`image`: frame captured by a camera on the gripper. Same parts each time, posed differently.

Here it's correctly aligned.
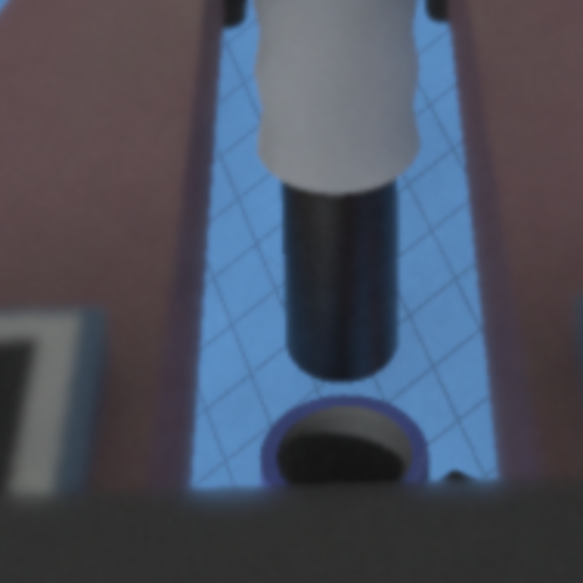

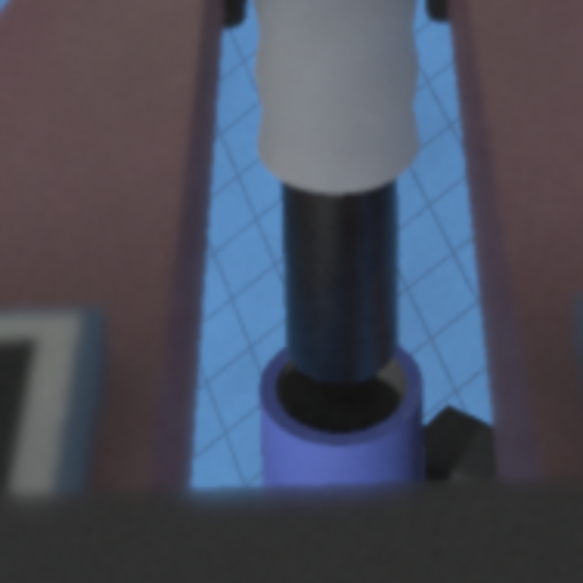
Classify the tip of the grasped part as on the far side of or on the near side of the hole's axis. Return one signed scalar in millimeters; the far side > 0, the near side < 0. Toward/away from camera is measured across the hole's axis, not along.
-5.4
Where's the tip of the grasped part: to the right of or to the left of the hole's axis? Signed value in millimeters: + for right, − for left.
0.1

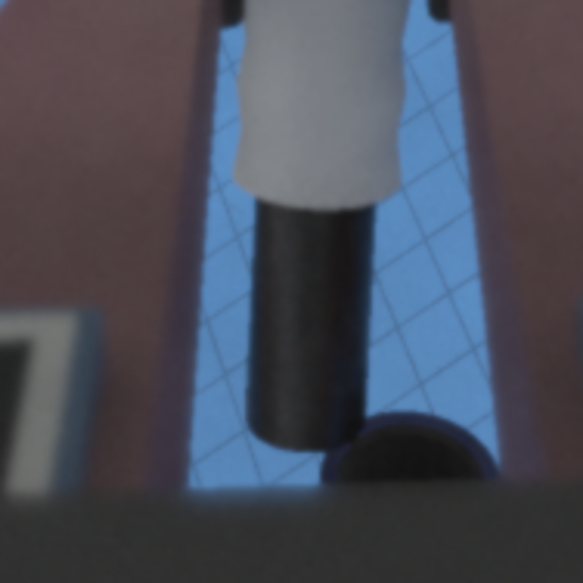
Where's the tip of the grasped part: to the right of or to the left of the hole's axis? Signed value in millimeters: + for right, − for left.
-8.0
